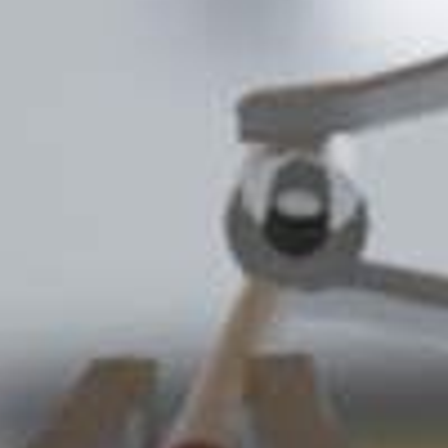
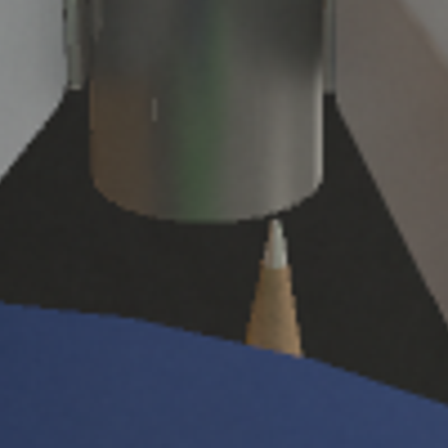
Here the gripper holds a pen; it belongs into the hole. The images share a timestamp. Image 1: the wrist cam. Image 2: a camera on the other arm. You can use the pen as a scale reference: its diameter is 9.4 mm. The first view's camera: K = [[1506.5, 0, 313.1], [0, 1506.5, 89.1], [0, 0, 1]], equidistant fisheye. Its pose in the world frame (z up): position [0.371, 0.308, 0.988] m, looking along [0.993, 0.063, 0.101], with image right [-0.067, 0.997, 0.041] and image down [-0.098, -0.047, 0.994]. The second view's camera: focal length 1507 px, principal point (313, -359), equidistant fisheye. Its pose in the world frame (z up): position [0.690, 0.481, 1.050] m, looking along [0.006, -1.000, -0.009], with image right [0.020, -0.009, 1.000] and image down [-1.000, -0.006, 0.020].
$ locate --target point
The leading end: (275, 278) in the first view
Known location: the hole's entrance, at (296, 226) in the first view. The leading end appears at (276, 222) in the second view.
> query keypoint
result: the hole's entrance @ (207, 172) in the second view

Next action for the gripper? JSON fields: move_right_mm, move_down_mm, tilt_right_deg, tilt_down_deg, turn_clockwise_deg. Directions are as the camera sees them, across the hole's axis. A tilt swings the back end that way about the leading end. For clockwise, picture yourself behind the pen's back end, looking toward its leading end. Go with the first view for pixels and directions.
{"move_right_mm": 3.5, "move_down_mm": -7.6, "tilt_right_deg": 2, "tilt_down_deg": 2, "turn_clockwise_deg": 0}
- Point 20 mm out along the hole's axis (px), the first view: (293, 251)
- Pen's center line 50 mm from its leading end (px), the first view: (246, 354)
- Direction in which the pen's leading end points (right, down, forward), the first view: [0.06, -0.09, 0.99]
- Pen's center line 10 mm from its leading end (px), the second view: (274, 294)
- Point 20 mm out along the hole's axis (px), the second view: (211, 324)
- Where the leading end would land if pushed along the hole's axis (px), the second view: (275, 160)
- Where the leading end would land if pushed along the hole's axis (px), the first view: (277, 267)
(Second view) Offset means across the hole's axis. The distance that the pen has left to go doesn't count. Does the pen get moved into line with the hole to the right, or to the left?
left
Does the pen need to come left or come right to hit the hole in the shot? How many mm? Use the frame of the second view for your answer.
Left, 8 mm
